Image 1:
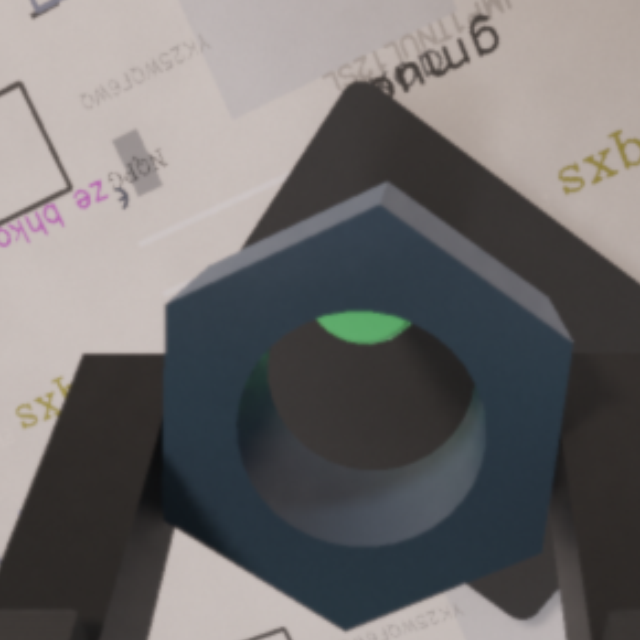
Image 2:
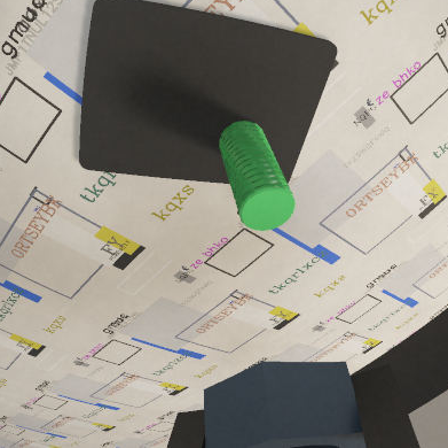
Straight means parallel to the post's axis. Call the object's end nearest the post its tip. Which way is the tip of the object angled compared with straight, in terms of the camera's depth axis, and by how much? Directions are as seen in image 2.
Away from the camera, 4°
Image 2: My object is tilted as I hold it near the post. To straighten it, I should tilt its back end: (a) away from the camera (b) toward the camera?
a
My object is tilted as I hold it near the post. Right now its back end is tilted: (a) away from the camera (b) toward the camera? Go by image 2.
b
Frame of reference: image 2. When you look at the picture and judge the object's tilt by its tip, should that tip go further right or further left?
The tip should go further left.
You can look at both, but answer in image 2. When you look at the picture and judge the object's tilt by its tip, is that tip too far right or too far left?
The tip is too far right.
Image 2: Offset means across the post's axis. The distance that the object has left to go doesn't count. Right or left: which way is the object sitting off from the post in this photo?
left
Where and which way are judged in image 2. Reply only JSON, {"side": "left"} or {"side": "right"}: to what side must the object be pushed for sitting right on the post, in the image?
{"side": "right"}
